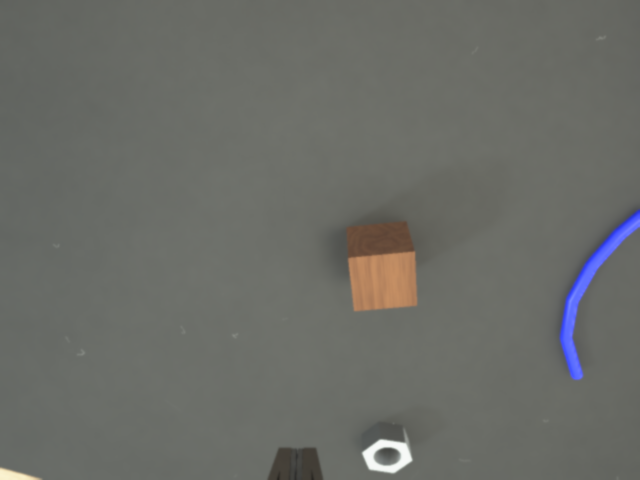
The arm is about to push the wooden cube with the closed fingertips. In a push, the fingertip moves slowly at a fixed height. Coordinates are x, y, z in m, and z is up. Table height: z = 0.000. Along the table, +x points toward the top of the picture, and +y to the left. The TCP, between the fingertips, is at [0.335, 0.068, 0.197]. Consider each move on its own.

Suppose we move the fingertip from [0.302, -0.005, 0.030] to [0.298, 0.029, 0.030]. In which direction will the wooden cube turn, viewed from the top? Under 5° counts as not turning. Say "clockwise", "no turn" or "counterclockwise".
counterclockwise

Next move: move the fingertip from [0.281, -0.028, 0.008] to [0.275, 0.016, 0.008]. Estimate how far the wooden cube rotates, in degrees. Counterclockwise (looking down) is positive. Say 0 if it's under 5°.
-6

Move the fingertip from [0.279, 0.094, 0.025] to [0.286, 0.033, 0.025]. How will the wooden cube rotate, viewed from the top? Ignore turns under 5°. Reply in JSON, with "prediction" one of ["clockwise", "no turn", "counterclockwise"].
{"prediction": "clockwise"}

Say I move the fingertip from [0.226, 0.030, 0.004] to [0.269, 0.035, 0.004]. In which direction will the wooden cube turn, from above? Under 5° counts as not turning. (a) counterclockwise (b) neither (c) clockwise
c

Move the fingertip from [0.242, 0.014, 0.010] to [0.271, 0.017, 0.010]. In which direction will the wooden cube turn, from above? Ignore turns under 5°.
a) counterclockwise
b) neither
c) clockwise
a

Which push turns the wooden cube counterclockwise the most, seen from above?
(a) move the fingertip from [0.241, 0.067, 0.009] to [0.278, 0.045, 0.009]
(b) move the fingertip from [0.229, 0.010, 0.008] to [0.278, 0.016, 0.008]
(b)
